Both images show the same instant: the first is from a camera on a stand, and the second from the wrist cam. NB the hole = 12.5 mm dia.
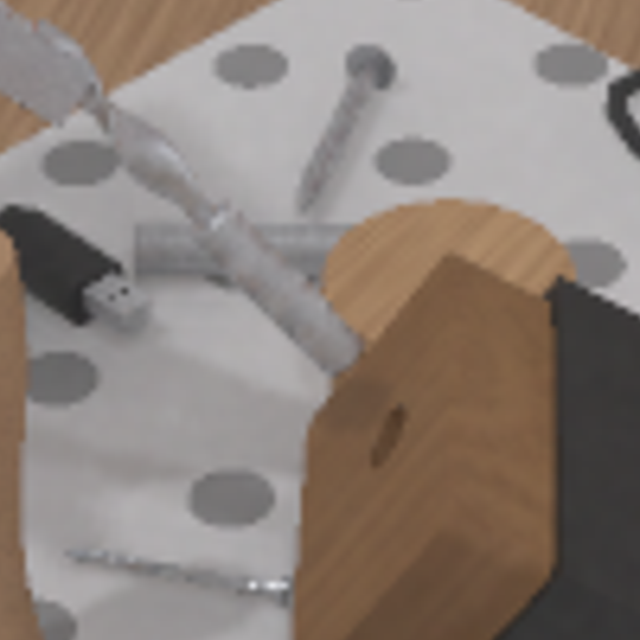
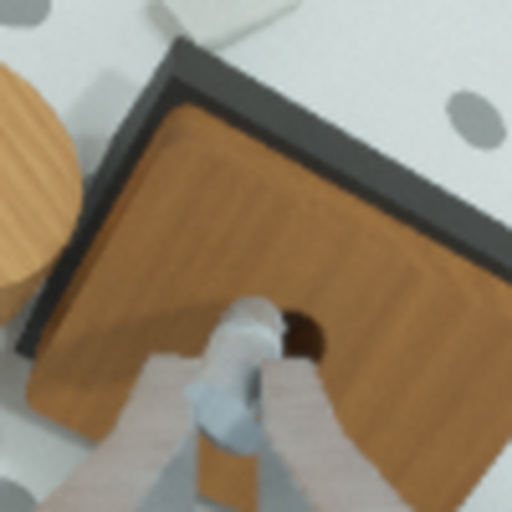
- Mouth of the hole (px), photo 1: (386, 437)
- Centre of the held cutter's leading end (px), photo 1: (348, 361)
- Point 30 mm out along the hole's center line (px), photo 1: (243, 367)
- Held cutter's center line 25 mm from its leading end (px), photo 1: (255, 265)
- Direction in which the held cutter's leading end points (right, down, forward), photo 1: [0.66, 0.67, 0.34]
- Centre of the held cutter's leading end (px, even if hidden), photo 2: (252, 326)
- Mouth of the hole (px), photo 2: (287, 346)
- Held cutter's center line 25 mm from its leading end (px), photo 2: (246, 345)
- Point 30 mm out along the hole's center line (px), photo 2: (293, 434)
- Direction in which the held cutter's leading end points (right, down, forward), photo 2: [-0.01, -0.13, 0.99]
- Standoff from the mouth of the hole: 11 mm
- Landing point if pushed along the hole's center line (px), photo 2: (251, 297)
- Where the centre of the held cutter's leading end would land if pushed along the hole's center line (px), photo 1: (401, 387)
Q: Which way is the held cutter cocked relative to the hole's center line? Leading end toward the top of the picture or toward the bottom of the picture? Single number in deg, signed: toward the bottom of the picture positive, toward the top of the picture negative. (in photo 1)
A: +19
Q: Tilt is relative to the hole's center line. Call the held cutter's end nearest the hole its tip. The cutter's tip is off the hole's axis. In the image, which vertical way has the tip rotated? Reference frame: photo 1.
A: Down
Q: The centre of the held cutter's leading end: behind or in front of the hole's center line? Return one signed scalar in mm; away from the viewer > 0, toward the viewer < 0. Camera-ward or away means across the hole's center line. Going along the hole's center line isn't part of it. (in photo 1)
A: +5
